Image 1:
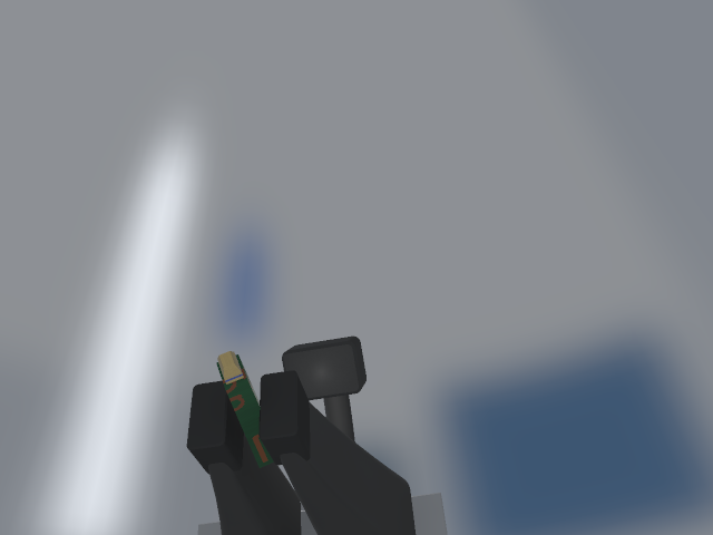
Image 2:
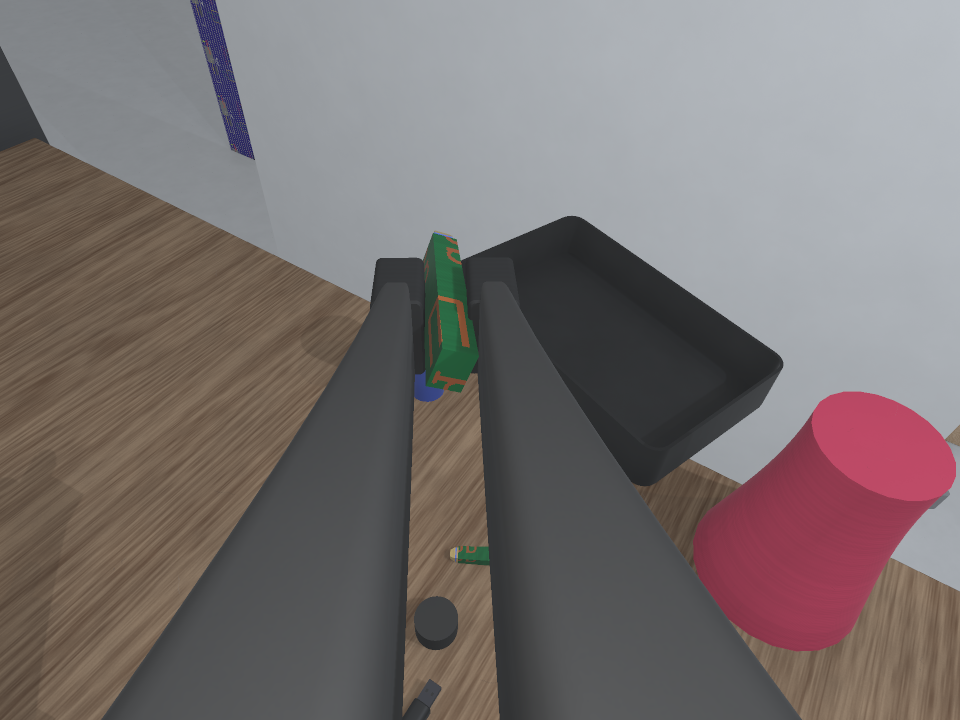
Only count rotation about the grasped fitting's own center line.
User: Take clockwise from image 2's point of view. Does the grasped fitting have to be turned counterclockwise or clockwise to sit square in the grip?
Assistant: Counterclockwise
